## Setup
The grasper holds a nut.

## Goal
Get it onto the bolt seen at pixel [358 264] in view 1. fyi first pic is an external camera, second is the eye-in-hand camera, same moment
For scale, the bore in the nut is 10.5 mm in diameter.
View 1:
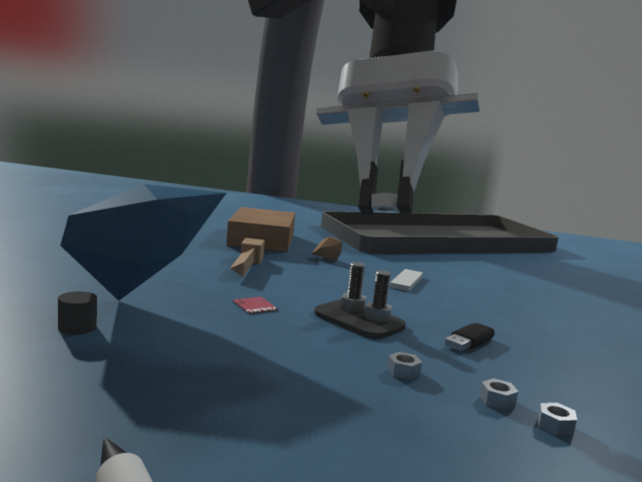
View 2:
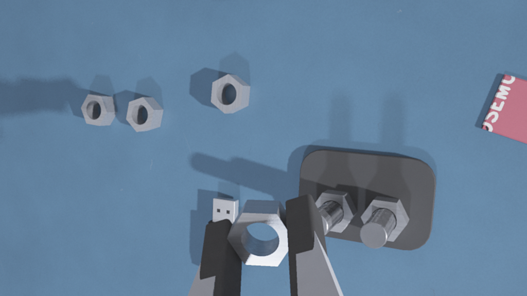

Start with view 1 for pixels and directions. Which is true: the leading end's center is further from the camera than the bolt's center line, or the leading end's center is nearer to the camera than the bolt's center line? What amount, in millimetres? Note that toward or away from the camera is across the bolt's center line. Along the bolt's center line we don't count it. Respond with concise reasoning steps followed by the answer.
View 1: leading end at [385, 209], bolt at [358, 264]
View 2: leading end at [264, 224], bolt at [373, 235]
Let g be the gap along the axis, d the offset away from view 1's camera, and s the offset to the right in view 1
s ≈ 13.1 mm
In view 1 it looks 35.8 mm out along the axis: 0.96 g + 0.26 d = 35.8
In view 2 it looks -26.6 mm across the axis (right is positive): 0.9 d - 0.45 s = -26.6
Solving: g = 43.5 mm, d = -23.0 mm
Answer: Nearer, 23.0 mm

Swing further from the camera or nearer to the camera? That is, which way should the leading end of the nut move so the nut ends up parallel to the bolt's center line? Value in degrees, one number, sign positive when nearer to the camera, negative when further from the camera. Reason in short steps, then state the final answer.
If it were straight, the nut would be seen about 80° from end-on
It's seen about 100° from end-on
Its back end leans 100 - 80 = 20° further from the camera, so its leading end points nearer to the camera
Answer: -20

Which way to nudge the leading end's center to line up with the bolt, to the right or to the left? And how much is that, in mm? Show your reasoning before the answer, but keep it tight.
Leading end at [385, 209], bolt at [358, 264]
Gap along the axis ≈ 43.5 mm
Pushed straight on, it lands at [376, 276]
Its miss has a component of 19.9 px to the right
Scale that way ≈ 1.53 px/mm
Offset = 19.9 / 1.53 = 13.0 mm
Answer: Left, 13.0 mm

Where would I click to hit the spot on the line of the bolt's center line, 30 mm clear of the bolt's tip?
[363, 220]

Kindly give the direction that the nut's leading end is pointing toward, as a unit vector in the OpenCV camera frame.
[-0.03, 0.99, -0.13]

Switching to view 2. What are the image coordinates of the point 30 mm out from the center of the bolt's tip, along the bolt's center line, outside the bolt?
[355, 262]

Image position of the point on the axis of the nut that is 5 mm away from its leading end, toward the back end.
[261, 233]

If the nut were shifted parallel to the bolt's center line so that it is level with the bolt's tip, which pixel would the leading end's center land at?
[310, 196]

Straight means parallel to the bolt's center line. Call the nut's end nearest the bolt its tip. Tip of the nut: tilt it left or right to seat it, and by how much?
Right by 16°

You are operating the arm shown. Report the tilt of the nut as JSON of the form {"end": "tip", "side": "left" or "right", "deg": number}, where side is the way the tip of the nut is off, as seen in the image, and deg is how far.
{"end": "tip", "side": "left", "deg": 16}
